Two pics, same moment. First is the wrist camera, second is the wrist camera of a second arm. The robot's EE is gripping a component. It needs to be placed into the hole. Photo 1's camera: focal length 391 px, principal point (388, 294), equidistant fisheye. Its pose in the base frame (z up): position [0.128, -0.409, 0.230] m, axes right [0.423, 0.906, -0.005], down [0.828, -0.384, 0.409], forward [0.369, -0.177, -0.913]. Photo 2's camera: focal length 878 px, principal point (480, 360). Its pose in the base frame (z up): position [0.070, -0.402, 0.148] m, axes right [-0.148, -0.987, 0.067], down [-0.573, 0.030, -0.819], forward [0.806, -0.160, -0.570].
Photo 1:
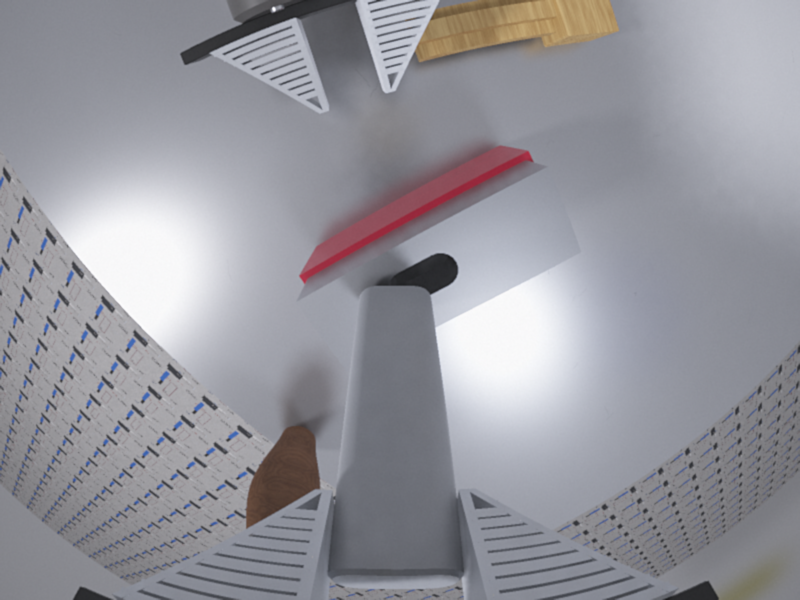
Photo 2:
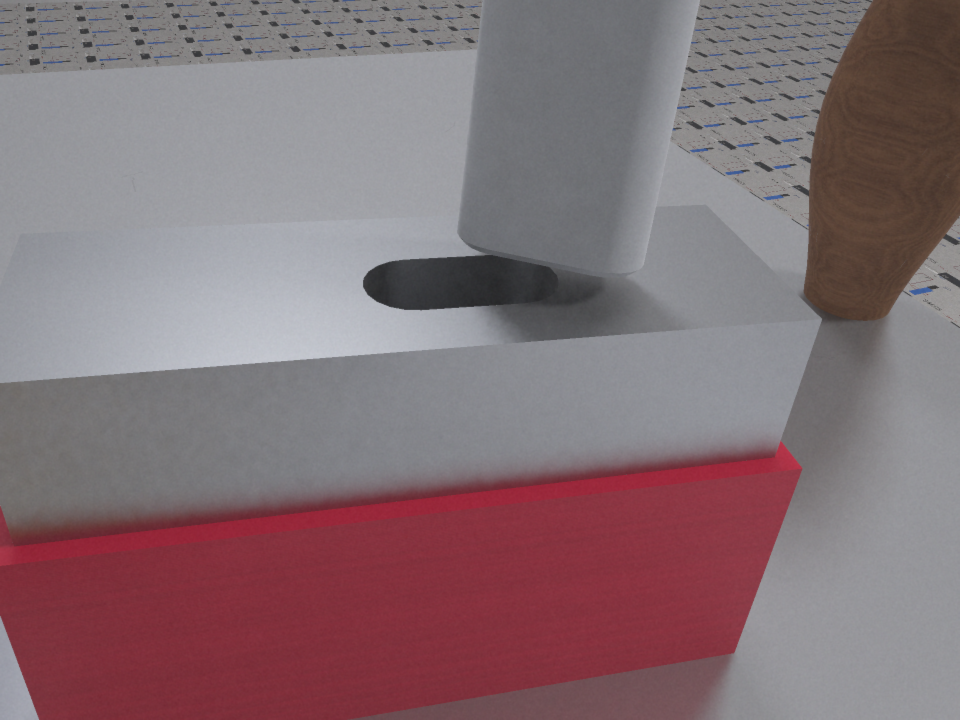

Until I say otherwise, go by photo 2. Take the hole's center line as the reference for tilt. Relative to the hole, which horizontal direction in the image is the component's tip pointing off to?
Left

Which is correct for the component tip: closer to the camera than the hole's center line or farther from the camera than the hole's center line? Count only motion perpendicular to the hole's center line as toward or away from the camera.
Farther

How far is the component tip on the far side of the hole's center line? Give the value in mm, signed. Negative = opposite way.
+4.9

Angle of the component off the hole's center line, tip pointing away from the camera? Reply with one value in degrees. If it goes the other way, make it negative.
-8.3

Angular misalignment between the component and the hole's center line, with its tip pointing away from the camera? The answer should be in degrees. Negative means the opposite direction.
-8.3

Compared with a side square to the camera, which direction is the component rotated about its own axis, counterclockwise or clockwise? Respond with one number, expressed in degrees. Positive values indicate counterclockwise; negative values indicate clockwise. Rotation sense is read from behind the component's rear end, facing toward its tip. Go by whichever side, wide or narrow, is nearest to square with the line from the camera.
-8.7

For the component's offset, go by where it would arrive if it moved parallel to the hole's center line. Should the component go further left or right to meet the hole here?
left

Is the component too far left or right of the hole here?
right

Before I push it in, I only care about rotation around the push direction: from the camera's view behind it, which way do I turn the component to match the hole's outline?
Counterclockwise

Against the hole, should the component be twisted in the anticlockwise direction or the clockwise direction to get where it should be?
anticlockwise
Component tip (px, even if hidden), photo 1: (395, 299)
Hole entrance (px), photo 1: (423, 279)
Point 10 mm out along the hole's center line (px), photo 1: (425, 288)
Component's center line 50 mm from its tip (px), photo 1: (395, 387)
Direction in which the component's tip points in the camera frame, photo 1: [0.01, -0.54, 0.84]
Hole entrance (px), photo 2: (462, 280)
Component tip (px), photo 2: (548, 253)
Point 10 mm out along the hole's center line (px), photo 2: (466, 223)
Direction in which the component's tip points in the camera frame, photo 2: [-0.12, 0.89, 0.44]
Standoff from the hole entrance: 3.7 mm
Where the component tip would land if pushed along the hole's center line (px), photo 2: (545, 273)
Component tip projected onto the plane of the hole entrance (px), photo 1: (395, 295)

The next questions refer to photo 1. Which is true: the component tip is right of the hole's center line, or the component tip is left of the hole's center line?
Left

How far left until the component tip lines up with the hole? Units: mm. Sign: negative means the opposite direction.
-12.7

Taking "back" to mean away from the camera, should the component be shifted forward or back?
forward

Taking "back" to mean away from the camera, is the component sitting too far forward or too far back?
too far back
